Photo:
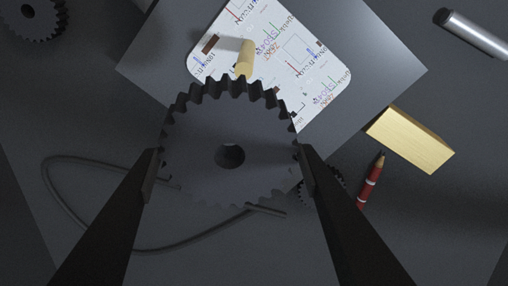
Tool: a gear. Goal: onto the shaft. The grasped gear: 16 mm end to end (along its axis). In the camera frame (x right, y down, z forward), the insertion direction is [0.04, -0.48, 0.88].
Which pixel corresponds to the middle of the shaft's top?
(243, 71)

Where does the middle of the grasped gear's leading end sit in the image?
(229, 133)

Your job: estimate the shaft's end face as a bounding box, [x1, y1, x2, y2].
[234, 62, 252, 80]

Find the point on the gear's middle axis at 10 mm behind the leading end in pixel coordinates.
(229, 147)

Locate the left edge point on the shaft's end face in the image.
(234, 69)

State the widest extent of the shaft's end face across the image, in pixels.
19

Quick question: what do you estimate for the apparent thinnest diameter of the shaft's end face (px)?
18

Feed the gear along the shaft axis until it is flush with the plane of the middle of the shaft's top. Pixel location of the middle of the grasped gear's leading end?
(241, 77)

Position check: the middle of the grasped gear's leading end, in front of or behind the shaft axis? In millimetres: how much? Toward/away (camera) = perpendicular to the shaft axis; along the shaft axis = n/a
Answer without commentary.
3.8 mm behind

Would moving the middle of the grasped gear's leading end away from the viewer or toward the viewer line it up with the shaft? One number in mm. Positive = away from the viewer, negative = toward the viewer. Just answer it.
-3.8

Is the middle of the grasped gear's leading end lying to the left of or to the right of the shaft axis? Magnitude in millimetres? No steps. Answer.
0.6 mm left

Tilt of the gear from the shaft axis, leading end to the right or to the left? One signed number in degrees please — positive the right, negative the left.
-6

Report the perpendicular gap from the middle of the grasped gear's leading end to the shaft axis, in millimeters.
3.8

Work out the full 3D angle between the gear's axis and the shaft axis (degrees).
7
